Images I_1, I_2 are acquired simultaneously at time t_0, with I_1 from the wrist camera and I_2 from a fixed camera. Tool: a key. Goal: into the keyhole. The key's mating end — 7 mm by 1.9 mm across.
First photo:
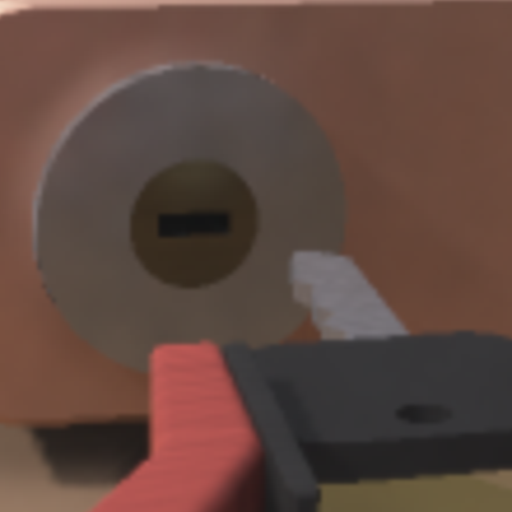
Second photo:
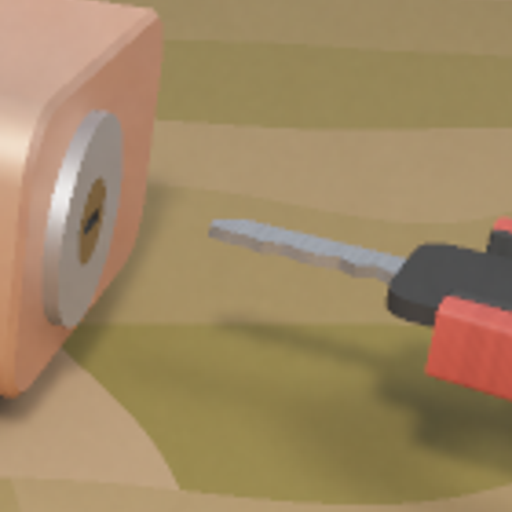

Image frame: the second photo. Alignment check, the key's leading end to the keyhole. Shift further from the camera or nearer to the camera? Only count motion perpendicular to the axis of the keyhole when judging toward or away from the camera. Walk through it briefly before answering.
The second photo: tip at (212, 228), keyhole at (91, 221)
The first photo: tip at (304, 262), keyhole at (194, 224)
Let g be the gap along the axis, d the offset away from the second photo's camera, and s the offset downward in the second photo
s ≈ -2.4 mm
In the second photo it looks 17.1 mm out along the axis: 0.97 g + 0.22 d = 17.1
In the first photo it looks 9.7 mm out along the axis: 0.35 g + 0.87 d + 0.36 s = 9.7
Solving: g = 16.4 mm, d = 5.6 mm
Answer: Nearer

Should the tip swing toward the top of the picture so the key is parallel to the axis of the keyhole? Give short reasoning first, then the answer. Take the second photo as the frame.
Tip at (212, 228)
30 mm back along its center line: (418, 279)
If it were straight, that would be at (424, 269)
The difference has a component of 10.4 px toward the bottom of the picture
At about 7.28 px/mm, that's 10.4 / 7.28 = 1.4 mm
Its back end leans asin(1.4 / 30) = 3° that way, so its tip points toward the top of the picture
Answer: No

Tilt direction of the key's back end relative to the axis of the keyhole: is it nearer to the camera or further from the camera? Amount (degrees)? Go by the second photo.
Nearer, 6°

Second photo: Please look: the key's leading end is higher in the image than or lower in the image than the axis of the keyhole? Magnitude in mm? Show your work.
Tip at (212, 228), keyhole at (91, 221)
Gap along the axis ≈ 16.2 mm
Pushed straight in, it lands at (103, 206)
Its miss has a component of 16.5 px toward the top of the picture
Scale that way ≈ 6.9 px/mm
Offset = 16.5 / 6.9 = 2.4 mm
Answer: Higher, 2.4 mm
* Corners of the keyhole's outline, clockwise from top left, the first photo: (157, 213), (231, 211), (230, 234), (157, 237)
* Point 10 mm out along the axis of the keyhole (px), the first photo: (221, 249)
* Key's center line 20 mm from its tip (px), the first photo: (349, 327)
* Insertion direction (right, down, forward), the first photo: [-0.13, -0.11, 0.98]
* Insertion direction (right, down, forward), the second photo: [-0.93, -0.21, 0.32]
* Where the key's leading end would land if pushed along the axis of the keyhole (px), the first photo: (255, 220)

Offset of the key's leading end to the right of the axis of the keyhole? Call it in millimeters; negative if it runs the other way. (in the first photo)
6.2

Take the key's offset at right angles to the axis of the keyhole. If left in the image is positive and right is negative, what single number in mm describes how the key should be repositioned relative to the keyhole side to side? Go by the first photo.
+6.2 mm
